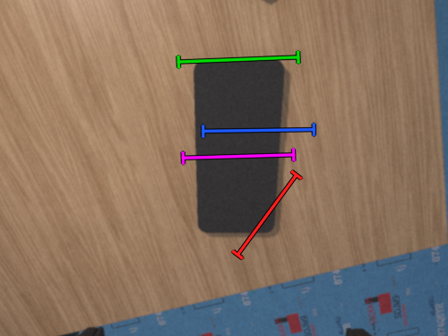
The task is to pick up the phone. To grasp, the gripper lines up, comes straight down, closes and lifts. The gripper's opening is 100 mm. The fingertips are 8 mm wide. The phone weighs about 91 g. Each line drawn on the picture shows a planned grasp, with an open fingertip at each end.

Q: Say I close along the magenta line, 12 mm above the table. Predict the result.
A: The fingers miss it, and close on air.
